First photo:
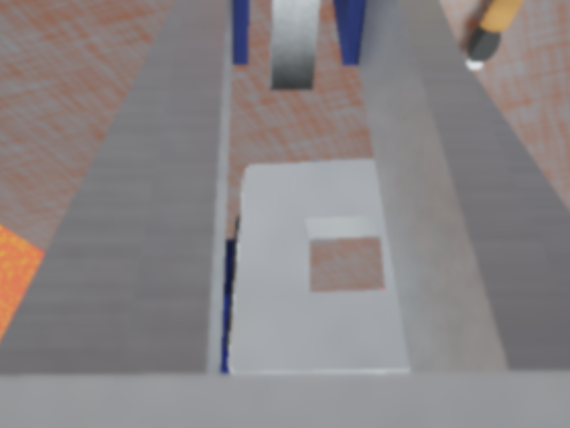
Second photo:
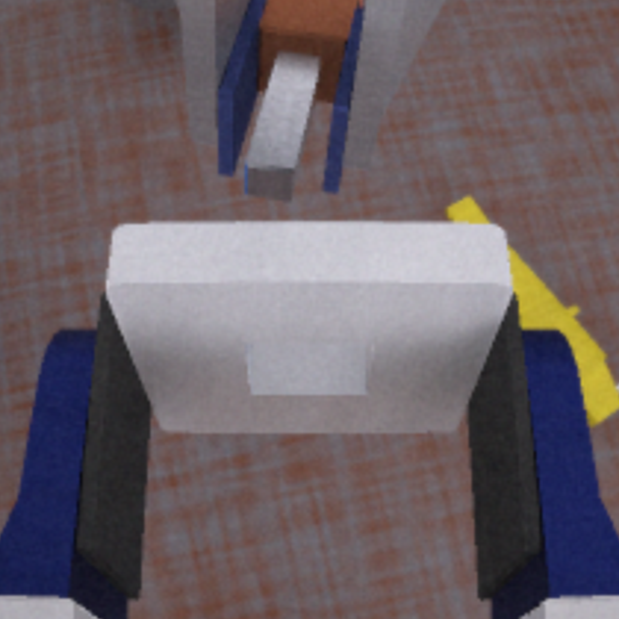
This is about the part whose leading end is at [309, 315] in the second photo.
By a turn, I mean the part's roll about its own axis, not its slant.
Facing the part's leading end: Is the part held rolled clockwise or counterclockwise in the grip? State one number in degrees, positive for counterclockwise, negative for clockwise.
0
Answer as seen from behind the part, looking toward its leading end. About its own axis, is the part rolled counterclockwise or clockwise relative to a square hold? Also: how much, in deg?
0°
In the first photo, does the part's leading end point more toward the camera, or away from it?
toward
